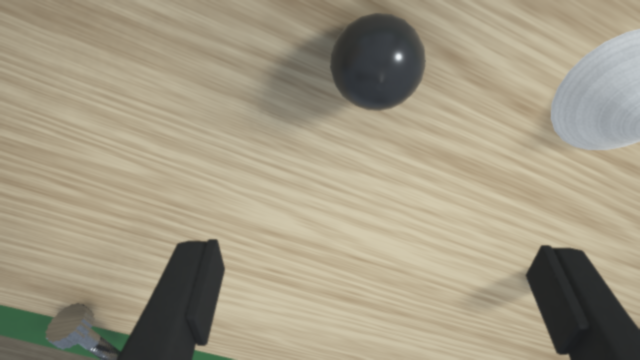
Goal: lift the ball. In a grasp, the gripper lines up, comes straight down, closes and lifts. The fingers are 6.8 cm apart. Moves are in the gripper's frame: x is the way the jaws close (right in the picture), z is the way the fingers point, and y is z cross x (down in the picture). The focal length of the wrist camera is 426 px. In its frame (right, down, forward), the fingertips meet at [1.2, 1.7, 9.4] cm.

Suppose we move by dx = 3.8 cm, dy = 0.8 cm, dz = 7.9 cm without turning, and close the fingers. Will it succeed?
No
